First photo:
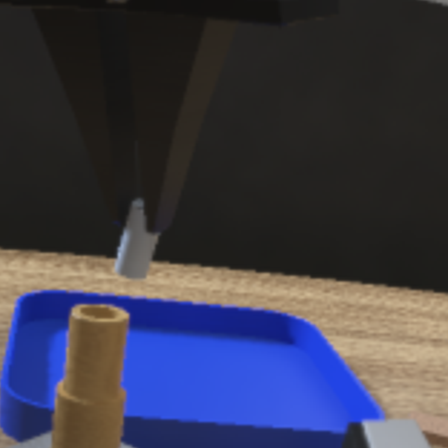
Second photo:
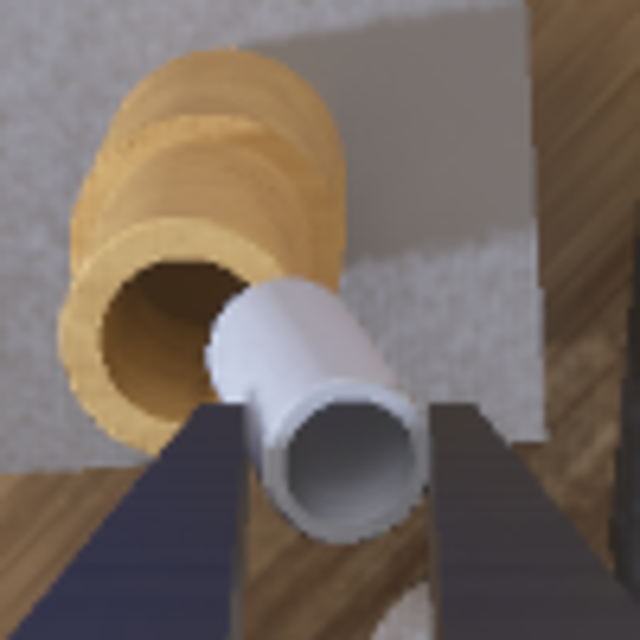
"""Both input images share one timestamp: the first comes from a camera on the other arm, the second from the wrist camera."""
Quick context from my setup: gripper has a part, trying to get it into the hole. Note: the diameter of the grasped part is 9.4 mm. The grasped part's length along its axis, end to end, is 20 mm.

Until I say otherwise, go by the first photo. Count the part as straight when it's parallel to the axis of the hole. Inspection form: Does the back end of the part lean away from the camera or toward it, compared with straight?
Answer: The back end leans 7.4° toward the camera.

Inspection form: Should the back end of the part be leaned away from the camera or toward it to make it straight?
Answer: The back end should be leaned 7.4° away from the camera.

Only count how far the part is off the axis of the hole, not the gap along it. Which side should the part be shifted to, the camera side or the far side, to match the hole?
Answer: The far side, 2.1 mm.

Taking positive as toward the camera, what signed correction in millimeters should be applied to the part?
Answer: -2.1 mm

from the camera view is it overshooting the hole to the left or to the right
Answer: to the right

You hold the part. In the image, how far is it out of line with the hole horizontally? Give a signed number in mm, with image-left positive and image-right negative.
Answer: -7.3 mm
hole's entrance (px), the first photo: (99, 312)
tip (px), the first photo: (130, 272)
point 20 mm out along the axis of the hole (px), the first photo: (107, 245)
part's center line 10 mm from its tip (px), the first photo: (139, 240)
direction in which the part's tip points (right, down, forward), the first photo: [-0.24, 0.84, 0.48]
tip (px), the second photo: (284, 352)
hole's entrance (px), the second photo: (186, 341)
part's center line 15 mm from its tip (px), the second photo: (330, 430)
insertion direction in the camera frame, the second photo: [0.00, -0.24, 0.97]
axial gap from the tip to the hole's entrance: 13.4 mm
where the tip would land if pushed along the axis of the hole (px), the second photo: (289, 293)
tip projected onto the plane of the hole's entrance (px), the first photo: (125, 317)

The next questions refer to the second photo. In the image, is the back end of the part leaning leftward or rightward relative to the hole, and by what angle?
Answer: Rightward, 11.0°
